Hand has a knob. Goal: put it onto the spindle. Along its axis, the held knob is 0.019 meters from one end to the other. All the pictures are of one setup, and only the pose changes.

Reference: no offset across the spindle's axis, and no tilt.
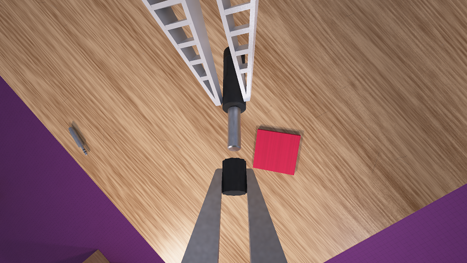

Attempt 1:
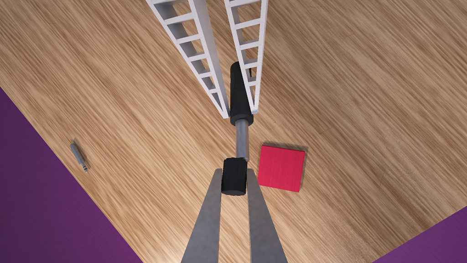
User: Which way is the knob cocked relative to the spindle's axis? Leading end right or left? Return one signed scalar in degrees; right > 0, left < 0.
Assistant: 4
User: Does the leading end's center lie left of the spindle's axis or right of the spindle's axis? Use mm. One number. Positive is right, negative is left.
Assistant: -4.3
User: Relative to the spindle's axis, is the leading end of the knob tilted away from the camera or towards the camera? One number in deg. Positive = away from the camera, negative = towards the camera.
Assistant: -4
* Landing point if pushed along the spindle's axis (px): x=235, y=160

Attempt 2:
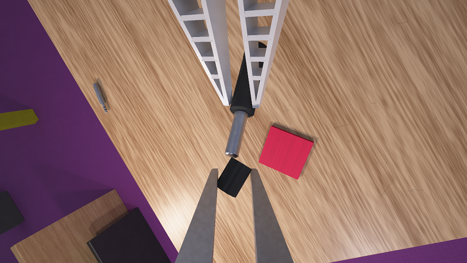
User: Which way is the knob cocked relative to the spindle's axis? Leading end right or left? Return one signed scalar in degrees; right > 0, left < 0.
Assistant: 18
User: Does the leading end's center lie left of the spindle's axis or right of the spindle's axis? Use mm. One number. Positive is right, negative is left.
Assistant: 7.1
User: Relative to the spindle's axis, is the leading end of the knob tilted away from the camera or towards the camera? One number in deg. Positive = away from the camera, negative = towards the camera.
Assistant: -11
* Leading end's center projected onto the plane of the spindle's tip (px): x=242, y=158

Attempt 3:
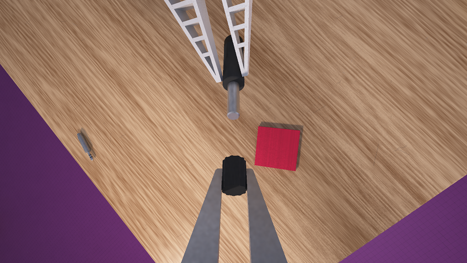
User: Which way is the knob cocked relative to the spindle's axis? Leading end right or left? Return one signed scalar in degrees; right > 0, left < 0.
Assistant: 0
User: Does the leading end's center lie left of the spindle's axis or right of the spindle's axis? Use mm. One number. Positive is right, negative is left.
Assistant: 0.8
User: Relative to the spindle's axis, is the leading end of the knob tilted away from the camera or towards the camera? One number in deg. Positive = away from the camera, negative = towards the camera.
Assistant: 5
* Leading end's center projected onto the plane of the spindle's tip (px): x=234, y=122

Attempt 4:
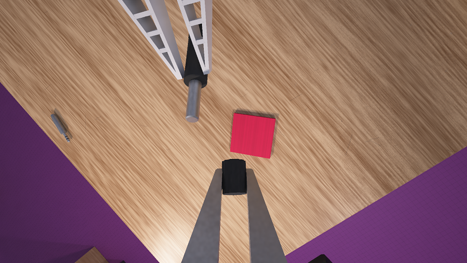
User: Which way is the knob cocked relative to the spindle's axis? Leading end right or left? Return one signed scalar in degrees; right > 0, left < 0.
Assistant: -2
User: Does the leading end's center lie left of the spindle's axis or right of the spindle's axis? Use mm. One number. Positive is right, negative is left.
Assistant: 26.5
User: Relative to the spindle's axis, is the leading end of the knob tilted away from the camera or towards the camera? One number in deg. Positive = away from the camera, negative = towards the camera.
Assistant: -5
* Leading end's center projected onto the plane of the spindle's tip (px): x=233, y=123

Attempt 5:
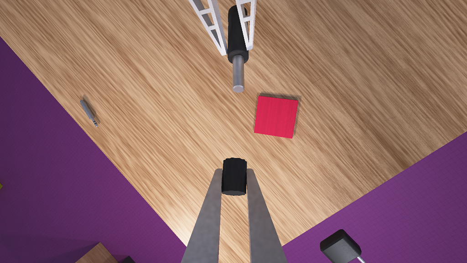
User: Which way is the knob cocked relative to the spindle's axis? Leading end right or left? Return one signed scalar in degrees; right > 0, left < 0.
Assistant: 3
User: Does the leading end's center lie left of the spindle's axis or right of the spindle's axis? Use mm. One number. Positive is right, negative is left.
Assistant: -2.4
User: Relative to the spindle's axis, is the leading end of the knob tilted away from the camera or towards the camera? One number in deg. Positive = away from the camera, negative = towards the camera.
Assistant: 0
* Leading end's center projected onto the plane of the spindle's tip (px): x=235, y=89

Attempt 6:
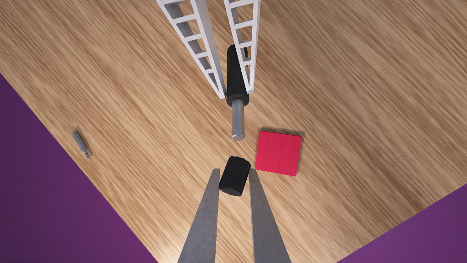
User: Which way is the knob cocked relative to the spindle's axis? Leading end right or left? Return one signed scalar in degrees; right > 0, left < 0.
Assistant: 19
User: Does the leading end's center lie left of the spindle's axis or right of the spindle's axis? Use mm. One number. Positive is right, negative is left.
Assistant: 1.0
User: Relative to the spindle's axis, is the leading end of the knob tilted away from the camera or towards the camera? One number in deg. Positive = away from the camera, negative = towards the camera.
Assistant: 1
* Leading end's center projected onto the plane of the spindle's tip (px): x=239, y=139

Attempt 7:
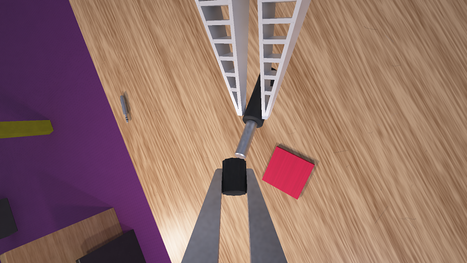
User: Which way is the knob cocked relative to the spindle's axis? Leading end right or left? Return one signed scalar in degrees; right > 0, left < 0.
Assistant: -19
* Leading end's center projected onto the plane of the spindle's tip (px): x=240, y=145
